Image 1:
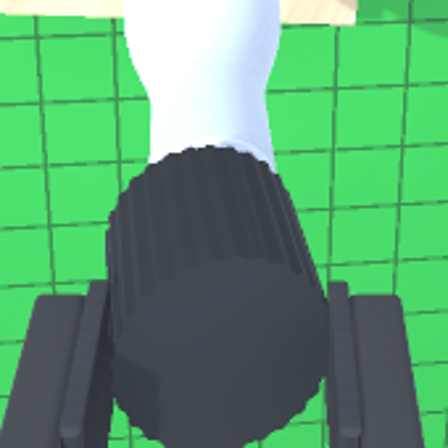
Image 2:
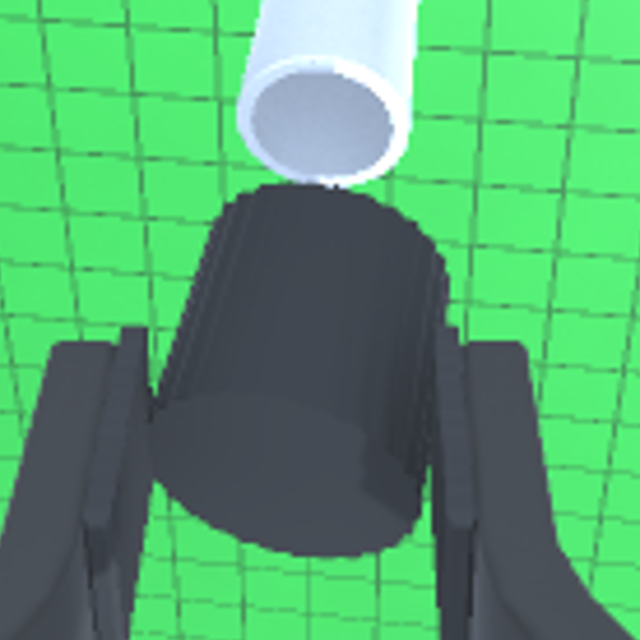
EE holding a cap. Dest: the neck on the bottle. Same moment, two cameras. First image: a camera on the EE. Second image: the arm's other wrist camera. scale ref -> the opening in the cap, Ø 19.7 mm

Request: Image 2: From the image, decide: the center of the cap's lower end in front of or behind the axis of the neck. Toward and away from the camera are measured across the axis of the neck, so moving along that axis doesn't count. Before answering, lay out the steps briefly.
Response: Image 2: leading end at (328, 264), neck at (322, 125)
Image 1: leading end at (201, 230), neck at (213, 193)
Let g be the gap along the axis, d the offset away from image 2's camera, and s the offset to the right in image 2
s ≈ 2.6 mm
In image 2 it looks 12.7 mm out along the axis: 0.71 g + 0.7 d - 0.01 s = 12.7
In image 1 it looks 4.2 mm out along the axis: 0.64 g - 0.76 d - 0.11 s = 4.2
Solving: g = 13.0 mm, d = 5.0 mm
Final answer: behind

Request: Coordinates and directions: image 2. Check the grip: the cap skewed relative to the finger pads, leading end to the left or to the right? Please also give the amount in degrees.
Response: right, 11°

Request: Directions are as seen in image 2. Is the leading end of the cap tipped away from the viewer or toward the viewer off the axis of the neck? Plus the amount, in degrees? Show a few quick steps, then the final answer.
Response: Leading end at (328, 264)
20 mm back along its center line: (279, 476)
If it were straight, that would be at (302, 469)
The difference has a component of 13.0 px away from the viewer
At about 7.42 px/mm, that's 13.0 / 7.42 = 1.8 mm
Its rear end leans asin(1.8 / 20) = 5° that way, so its leading end points toward the viewer
Final answer: toward, 5°

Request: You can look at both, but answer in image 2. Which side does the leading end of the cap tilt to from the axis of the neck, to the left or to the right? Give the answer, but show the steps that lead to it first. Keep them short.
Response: Leading end at (328, 264)
20 mm back along its center line: (279, 476)
If it were straight, that would be at (302, 469)
The difference has a component of 21.5 px to the left
At about 11.95 px/mm, that's 21.5 / 11.95 = 1.8 mm
Its rear end leans asin(1.8 / 20) = 5° that way, so its leading end points to the right
Final answer: right

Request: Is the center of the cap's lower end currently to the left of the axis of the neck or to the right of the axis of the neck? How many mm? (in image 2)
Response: right, 2.6 mm

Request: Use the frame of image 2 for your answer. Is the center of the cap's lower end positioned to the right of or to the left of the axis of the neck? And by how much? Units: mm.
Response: right, 2.6 mm
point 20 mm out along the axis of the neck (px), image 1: (220, 308)
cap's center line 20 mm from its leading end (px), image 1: (224, 355)
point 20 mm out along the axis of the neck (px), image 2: (297, 289)
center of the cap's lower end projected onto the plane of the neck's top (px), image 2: (341, 163)
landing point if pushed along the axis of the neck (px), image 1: (198, 163)

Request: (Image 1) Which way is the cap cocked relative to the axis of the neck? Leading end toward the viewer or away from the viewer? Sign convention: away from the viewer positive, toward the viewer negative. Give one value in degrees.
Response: 4

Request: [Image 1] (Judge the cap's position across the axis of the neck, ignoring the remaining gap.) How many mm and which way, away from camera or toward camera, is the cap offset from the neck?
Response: 5.3 mm toward the camera.

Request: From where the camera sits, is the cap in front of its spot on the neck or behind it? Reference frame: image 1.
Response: in front
